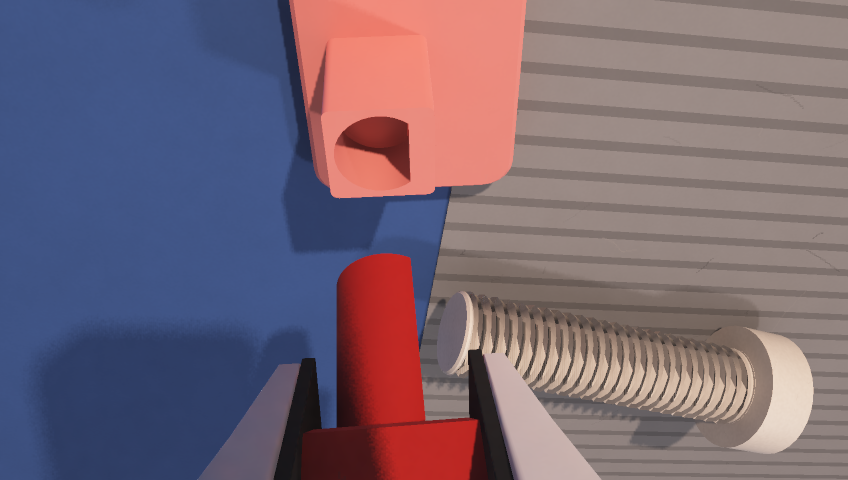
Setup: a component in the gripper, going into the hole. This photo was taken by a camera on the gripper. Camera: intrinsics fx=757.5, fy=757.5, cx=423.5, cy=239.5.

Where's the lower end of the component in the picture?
(384, 286)
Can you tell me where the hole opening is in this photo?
(380, 155)
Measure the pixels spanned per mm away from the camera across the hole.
5.0
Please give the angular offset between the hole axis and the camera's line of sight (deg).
38°
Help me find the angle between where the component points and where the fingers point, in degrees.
27°
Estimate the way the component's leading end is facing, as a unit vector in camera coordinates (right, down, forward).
[-0.08, -0.71, 0.70]
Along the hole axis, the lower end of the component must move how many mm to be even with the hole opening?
26 mm
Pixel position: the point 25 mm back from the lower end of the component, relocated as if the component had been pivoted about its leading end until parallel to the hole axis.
(388, 450)
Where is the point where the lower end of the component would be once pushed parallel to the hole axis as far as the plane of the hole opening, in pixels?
(381, 166)
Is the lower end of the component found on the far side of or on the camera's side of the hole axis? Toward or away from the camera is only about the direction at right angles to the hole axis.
Far side
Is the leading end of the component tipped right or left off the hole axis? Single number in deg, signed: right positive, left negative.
-2
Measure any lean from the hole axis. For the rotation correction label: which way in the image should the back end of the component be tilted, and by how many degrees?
Left, 2°
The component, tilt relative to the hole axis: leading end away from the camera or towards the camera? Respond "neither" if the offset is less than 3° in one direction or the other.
neither
